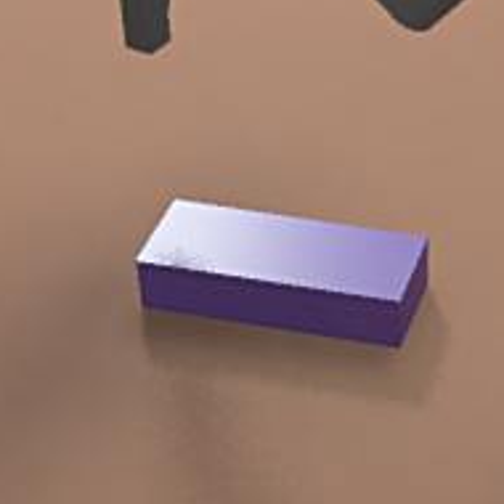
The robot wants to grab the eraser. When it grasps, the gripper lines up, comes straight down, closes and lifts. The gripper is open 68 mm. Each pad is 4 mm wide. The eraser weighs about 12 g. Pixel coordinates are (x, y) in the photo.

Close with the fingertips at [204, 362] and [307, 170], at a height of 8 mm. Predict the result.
It's held firmly, and lifts cleanly.
